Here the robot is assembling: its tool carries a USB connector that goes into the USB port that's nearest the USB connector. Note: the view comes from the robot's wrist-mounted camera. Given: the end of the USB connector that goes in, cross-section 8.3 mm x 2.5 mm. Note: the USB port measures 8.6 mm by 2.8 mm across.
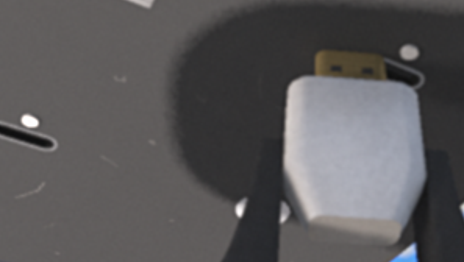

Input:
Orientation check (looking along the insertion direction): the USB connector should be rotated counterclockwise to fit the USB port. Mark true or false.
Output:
False
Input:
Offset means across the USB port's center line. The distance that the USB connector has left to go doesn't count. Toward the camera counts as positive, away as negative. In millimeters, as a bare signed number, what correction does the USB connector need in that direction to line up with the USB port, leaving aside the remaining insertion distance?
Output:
-3
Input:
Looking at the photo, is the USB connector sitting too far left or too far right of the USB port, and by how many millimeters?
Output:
Too far left, 5 mm
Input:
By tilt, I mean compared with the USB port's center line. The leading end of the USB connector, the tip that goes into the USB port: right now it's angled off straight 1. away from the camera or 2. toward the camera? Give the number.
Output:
1
